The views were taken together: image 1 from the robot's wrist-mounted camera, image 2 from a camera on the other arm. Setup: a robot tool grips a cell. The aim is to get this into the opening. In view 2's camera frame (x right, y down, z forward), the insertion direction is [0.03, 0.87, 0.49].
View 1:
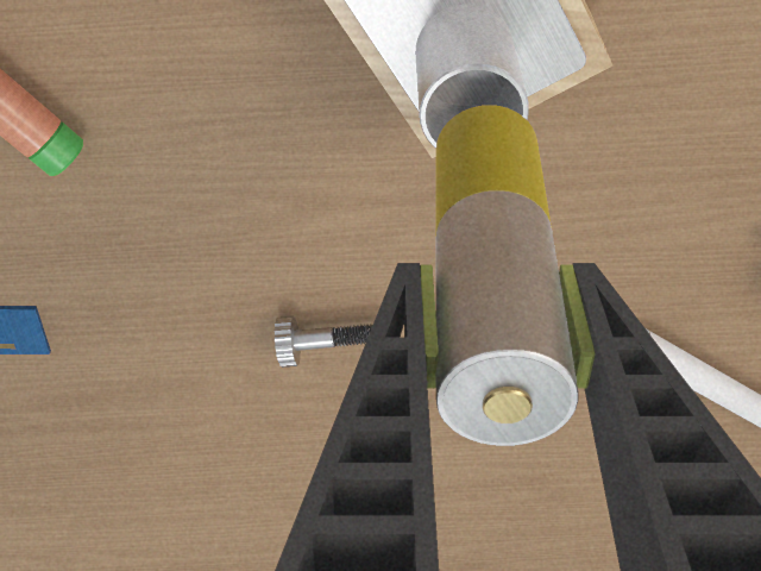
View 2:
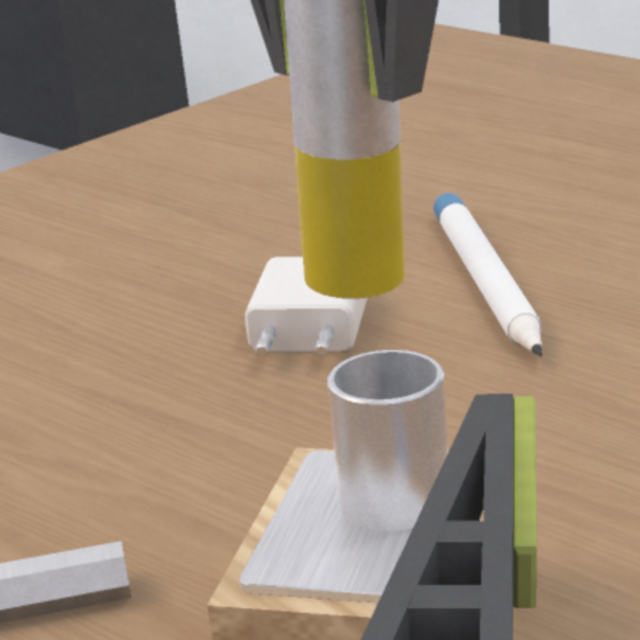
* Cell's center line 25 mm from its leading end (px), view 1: [492, 221]
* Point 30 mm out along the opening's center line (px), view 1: [485, 187]
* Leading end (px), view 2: [354, 278]
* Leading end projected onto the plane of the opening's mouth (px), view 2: [363, 386]

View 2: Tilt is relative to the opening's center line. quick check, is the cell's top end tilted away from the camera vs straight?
no

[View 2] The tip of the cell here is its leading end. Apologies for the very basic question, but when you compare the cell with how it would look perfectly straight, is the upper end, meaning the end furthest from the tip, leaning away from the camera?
No

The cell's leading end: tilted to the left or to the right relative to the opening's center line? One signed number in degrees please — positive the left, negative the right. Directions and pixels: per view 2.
2

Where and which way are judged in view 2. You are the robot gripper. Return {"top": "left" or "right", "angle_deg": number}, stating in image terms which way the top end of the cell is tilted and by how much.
{"top": "right", "angle_deg": 2}
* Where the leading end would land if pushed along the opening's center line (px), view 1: [476, 89]
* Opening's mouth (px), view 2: [385, 375]
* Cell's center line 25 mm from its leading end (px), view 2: [348, 165]
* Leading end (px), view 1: [486, 149]
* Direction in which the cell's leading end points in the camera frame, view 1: [0.05, -0.65, 0.76]

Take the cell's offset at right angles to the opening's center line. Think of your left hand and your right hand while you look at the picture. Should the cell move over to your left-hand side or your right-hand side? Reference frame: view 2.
It should move over to the right-hand side.

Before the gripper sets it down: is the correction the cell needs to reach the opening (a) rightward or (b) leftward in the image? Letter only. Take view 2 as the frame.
a

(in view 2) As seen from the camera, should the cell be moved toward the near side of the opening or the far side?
far

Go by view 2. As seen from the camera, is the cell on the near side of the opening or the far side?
near
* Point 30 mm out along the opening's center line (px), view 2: [376, 248]
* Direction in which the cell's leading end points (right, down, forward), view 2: [-0.01, 0.86, 0.52]
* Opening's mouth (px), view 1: [474, 114]

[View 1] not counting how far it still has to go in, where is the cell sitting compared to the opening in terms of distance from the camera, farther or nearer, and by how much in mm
nearer, 6 mm

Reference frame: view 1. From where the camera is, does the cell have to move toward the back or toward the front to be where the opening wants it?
back
